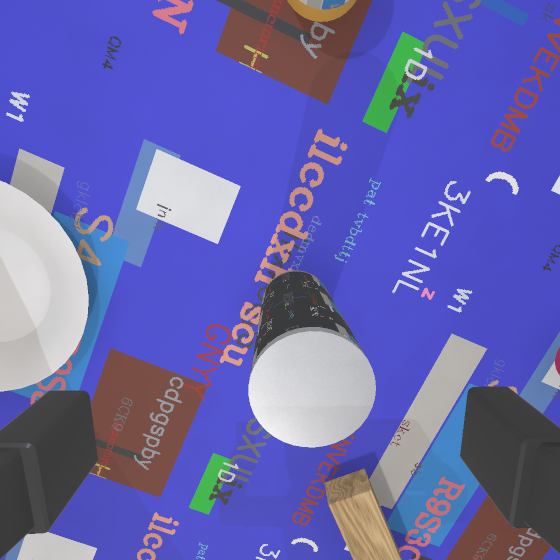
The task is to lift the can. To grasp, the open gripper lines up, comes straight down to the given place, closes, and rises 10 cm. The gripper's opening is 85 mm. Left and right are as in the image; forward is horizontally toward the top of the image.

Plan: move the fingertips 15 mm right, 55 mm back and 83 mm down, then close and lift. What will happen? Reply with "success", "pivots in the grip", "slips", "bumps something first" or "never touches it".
slips

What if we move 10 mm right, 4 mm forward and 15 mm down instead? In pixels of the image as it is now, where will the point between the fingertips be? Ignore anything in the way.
(314, 378)

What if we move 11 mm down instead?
(279, 399)

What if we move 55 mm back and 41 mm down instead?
(278, 486)

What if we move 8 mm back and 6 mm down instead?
(279, 436)

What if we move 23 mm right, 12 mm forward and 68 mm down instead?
(334, 299)

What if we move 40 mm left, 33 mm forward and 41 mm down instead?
(157, 257)
